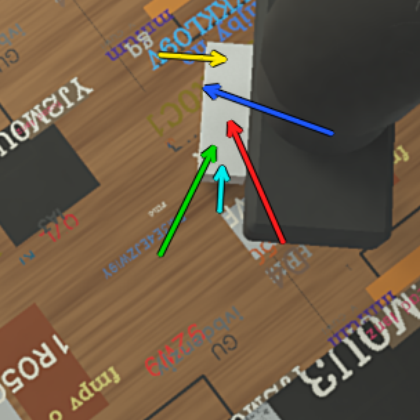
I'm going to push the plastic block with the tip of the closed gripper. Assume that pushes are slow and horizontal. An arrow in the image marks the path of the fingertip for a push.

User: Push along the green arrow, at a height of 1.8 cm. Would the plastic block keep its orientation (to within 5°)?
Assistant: Yes.
